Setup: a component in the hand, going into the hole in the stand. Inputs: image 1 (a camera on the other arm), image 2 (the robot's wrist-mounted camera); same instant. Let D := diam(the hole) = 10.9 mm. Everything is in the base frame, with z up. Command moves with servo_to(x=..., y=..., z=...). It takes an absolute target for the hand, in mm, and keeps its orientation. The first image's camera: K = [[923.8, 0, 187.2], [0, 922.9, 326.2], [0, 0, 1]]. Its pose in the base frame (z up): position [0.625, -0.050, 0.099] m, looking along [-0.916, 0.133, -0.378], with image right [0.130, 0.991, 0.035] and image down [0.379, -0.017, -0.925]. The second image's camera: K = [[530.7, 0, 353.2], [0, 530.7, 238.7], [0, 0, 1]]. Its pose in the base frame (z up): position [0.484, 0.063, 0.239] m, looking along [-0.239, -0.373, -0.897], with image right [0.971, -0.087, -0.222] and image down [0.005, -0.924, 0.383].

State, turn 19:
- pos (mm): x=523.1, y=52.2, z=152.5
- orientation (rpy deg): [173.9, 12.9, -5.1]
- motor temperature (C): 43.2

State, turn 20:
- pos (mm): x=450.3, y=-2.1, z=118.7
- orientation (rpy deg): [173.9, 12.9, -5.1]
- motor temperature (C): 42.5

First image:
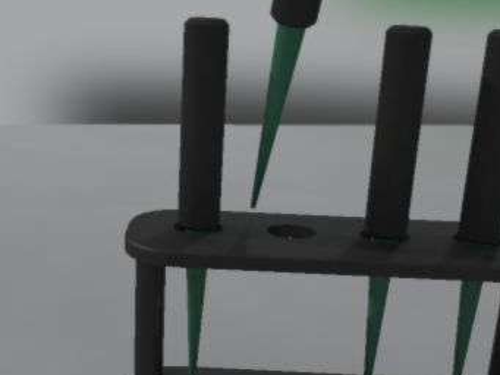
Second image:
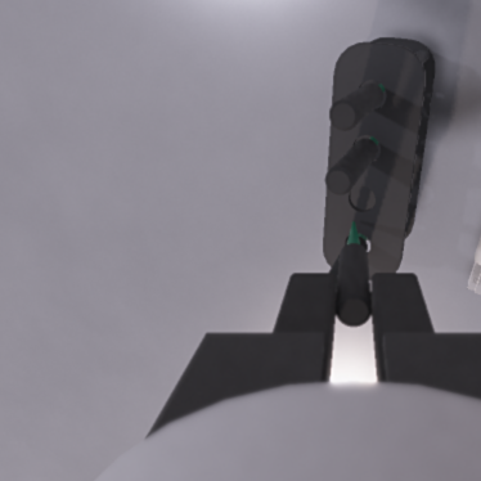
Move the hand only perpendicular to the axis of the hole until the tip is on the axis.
servo_to(x=453.3, y=6.1, z=118.7)
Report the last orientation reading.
[173.9, 12.9, -5.1]
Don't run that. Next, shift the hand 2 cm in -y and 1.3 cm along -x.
servo_to(x=437.3, y=-22.1, z=118.7)
